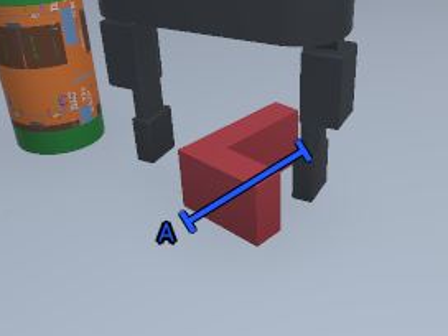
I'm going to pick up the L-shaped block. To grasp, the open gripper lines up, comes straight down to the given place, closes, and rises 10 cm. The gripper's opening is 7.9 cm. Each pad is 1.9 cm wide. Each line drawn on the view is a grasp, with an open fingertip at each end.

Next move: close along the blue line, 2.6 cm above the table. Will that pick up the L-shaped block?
Yes
